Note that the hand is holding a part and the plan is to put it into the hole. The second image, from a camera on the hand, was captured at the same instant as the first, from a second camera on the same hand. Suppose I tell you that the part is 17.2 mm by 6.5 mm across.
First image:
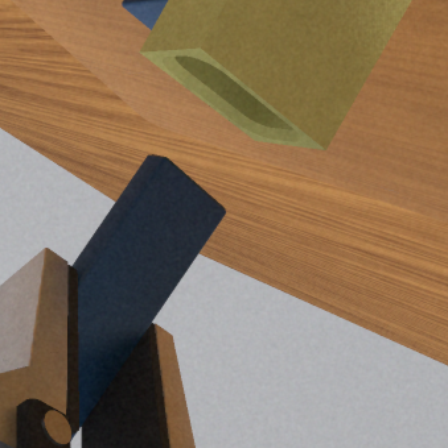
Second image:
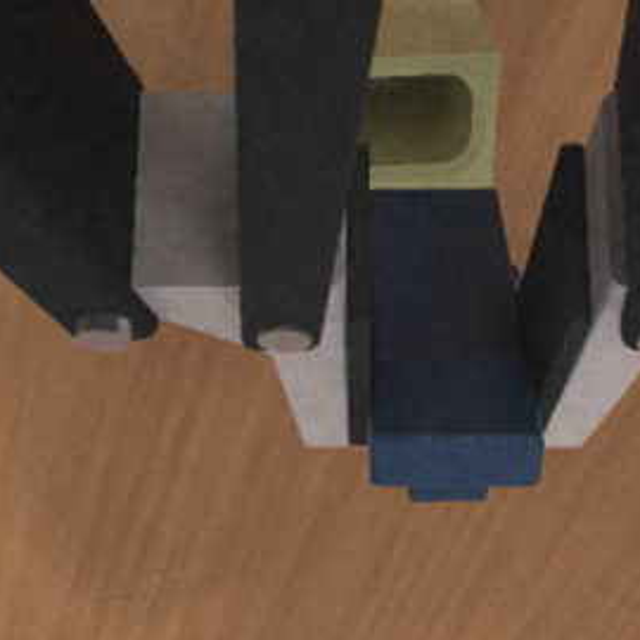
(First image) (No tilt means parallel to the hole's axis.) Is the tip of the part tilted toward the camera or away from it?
away
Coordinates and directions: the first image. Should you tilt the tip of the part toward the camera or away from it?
toward
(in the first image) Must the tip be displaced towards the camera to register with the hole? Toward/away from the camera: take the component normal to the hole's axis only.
yes
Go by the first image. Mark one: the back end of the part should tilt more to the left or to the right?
right
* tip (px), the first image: (189, 181)
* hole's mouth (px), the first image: (231, 100)
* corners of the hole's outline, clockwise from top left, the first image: (162, 62), (203, 60), (301, 139), (254, 133)
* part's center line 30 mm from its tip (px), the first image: (94, 321)
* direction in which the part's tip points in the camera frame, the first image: [0.56, -0.83, 0.02]
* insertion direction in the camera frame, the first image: [0.49, -0.87, -0.03]
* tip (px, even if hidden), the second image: (432, 209)
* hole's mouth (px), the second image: (390, 126)
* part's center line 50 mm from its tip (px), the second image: (453, 437)
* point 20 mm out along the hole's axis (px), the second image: (409, 193)
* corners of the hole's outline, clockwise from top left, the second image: (304, 84), (476, 77), (470, 166), (306, 174)
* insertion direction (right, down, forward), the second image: [-0.10, -0.69, 0.72]
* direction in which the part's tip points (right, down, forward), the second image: [0.00, -0.68, 0.73]
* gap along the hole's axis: 14 mm
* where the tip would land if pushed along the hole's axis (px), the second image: (417, 162)
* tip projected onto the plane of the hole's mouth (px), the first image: (228, 111)
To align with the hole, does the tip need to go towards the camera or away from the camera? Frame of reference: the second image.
towards
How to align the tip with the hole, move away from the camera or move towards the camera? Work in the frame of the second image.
towards
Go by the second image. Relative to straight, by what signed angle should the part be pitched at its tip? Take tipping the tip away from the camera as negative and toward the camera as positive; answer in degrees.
+2°
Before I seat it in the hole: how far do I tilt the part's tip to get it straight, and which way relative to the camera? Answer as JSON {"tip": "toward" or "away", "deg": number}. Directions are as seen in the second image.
{"tip": "toward", "deg": 2}
